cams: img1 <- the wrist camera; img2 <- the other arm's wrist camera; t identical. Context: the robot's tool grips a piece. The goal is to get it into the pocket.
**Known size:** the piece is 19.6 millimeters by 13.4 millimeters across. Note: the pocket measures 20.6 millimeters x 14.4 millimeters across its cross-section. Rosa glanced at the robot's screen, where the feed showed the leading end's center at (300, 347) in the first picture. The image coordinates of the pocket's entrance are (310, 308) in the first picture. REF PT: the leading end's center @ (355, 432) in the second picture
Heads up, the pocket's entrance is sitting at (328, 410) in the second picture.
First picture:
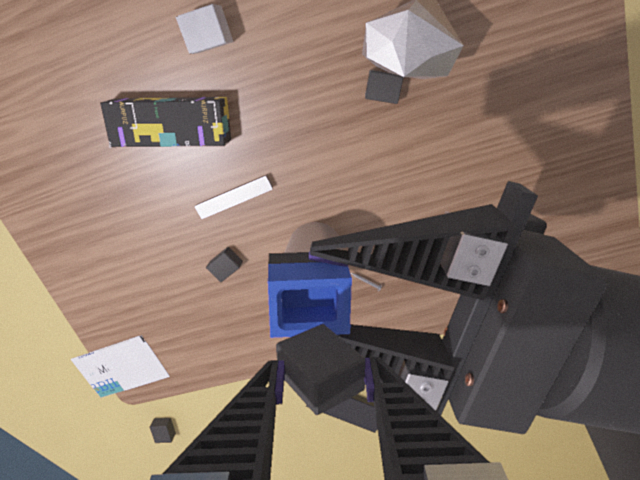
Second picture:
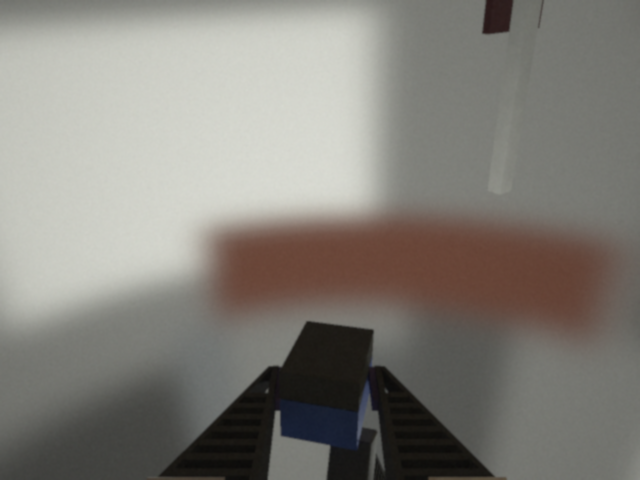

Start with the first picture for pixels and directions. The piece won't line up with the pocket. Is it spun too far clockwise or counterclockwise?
It's spun 2° too far counterclockwise.
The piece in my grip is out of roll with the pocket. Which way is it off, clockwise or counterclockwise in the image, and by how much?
Counterclockwise, by 2°.
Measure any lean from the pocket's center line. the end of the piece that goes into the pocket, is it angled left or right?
left
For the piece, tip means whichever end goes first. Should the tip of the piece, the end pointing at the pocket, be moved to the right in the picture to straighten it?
Yes
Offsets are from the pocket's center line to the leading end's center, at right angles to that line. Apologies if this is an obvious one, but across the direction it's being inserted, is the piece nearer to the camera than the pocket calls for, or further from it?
further
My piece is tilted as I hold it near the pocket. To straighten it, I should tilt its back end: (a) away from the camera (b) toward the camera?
b
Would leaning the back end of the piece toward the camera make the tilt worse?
No
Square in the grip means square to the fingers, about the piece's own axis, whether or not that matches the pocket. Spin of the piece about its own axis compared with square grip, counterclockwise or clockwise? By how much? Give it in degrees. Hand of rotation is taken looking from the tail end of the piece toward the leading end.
0°
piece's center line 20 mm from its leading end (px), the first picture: (333, 379)
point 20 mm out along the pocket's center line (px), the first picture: (314, 341)
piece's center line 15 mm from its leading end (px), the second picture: (350, 478)
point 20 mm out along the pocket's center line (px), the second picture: (327, 457)
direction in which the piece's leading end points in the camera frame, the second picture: [0.12, -0.98, 0.15]
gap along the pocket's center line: 11.1 mm
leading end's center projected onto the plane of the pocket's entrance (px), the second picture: (356, 406)
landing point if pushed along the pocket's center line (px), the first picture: (298, 329)
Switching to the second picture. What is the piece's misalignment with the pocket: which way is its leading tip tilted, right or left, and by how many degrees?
Right, 5 degrees
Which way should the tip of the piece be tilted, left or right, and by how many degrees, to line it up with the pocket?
Left, 5 degrees
